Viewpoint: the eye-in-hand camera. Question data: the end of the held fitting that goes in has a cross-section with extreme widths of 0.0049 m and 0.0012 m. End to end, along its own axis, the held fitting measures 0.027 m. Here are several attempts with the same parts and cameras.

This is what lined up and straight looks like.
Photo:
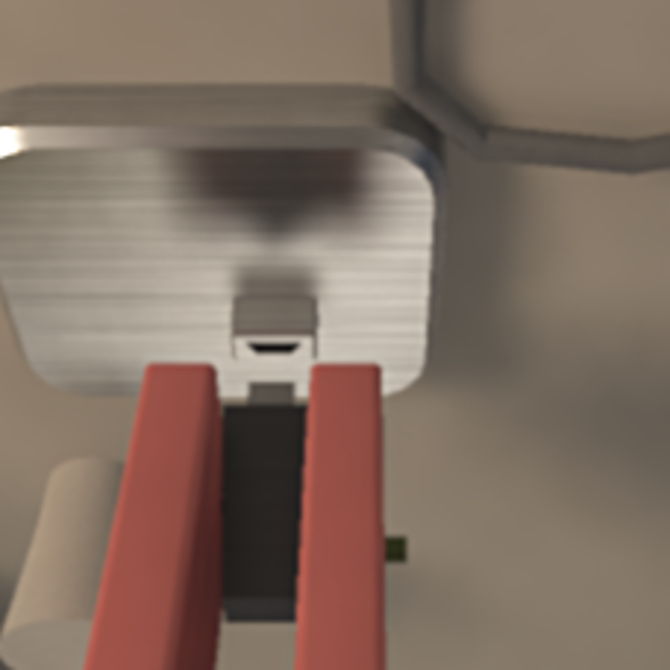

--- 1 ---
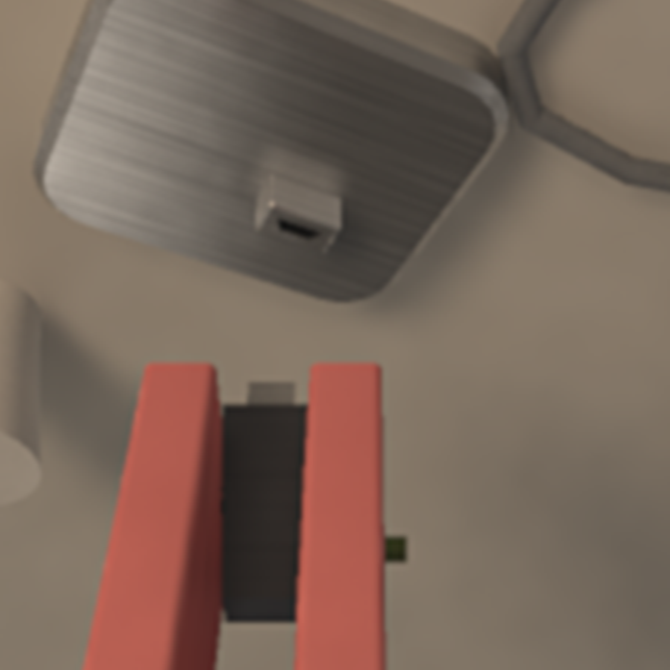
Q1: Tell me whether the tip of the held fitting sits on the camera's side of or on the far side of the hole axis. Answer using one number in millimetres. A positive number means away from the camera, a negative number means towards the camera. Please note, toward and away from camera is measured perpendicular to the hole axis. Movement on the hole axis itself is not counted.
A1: -4.5
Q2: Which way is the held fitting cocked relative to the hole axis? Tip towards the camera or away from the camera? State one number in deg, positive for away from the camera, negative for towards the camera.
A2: 0
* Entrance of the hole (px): [297, 230]

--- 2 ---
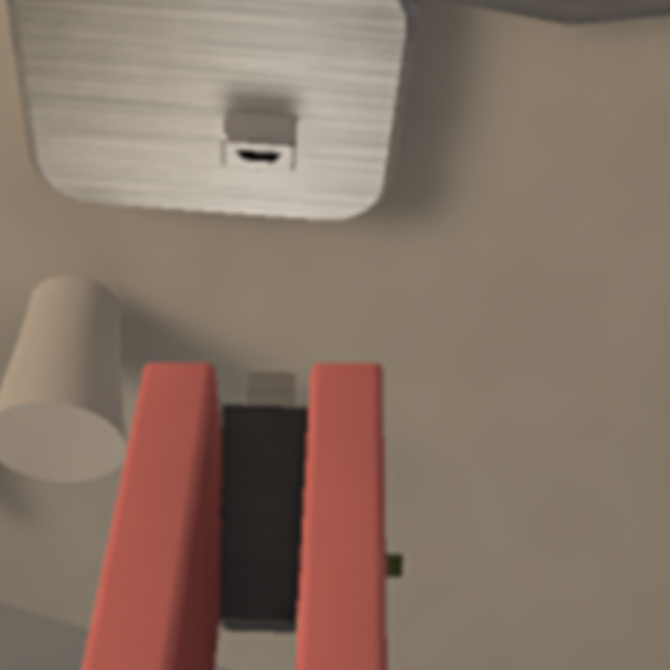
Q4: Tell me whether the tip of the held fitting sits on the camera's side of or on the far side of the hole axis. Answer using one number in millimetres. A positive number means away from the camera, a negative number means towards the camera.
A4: -8.6
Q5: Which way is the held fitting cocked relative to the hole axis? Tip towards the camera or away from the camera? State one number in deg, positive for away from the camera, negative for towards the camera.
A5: -14
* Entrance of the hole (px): [258, 156]

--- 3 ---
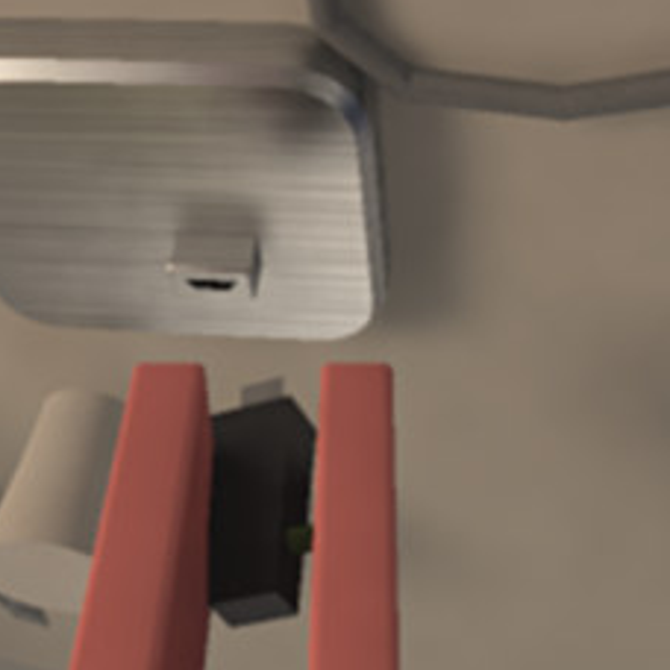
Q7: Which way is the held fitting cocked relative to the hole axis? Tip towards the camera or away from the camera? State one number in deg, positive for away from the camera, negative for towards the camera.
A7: 3
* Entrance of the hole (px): [211, 284]

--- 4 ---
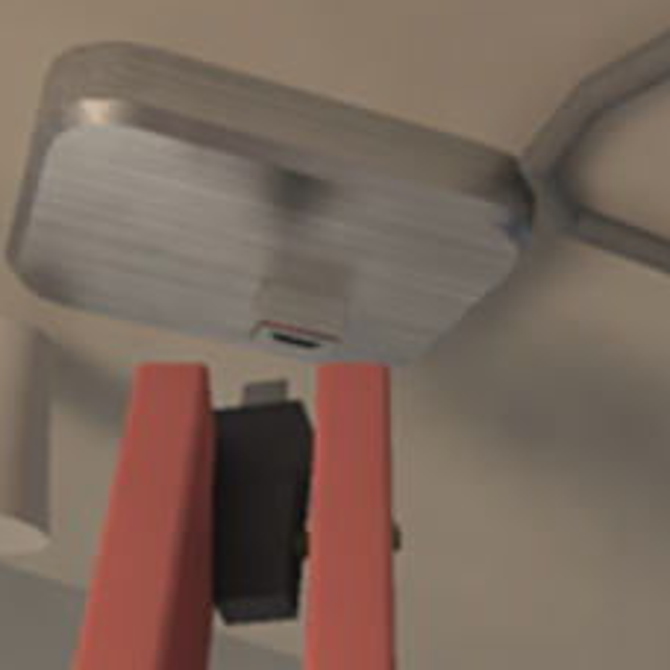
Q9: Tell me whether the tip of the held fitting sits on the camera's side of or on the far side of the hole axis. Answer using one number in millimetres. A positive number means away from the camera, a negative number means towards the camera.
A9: 2.1
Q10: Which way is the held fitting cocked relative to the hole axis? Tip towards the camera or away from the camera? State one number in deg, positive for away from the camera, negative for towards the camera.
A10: 15
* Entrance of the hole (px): [295, 341]

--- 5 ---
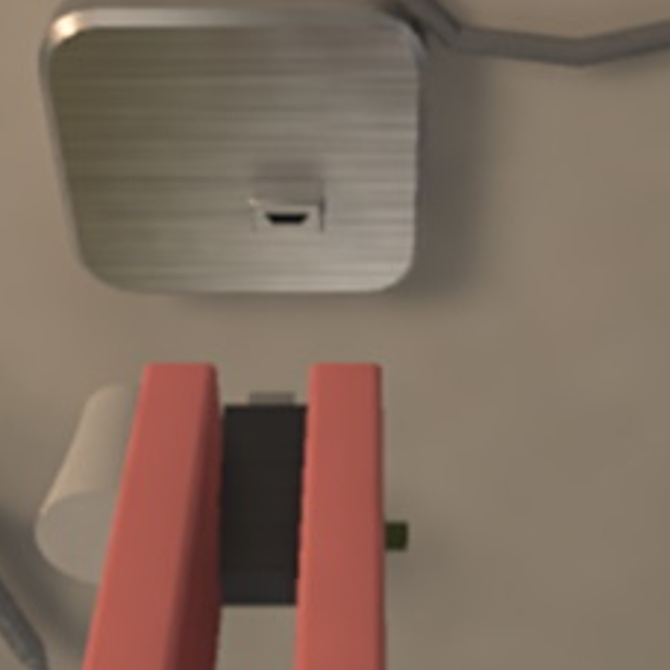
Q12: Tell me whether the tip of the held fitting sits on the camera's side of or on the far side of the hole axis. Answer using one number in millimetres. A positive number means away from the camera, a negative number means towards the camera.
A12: -4.1
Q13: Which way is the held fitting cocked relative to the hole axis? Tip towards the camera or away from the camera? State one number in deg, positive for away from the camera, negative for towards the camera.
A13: 0
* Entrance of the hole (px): [287, 218]

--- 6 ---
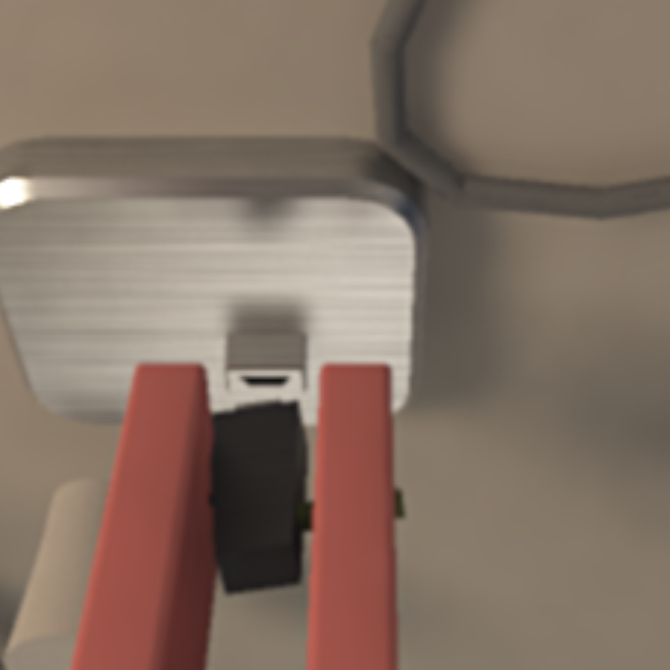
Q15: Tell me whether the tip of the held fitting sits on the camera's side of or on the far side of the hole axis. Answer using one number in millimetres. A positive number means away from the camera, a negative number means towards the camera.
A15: -6.0
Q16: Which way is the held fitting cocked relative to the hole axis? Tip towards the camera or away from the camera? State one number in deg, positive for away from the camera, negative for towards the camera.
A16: 20
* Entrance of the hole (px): [265, 381]

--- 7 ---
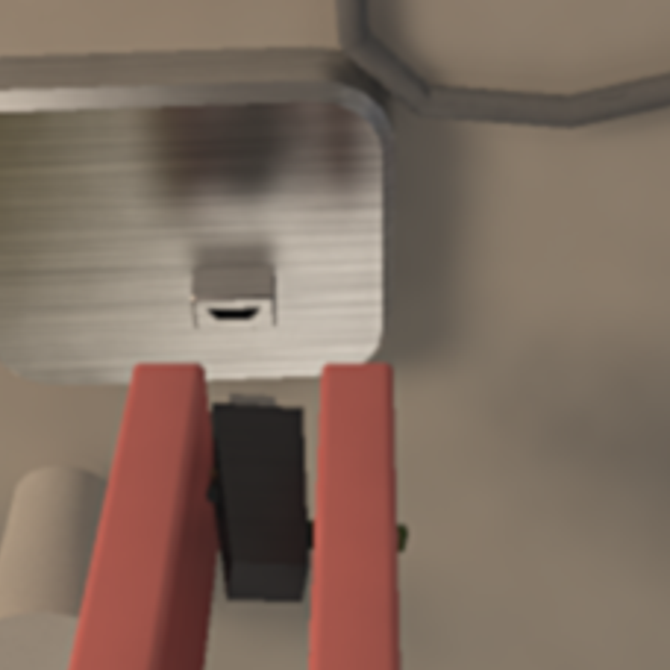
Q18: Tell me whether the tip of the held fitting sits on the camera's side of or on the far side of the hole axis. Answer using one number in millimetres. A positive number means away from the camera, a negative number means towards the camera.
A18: 2.0
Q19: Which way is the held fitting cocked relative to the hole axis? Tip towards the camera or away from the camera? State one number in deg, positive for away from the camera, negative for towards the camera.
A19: 8
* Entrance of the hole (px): [234, 314]
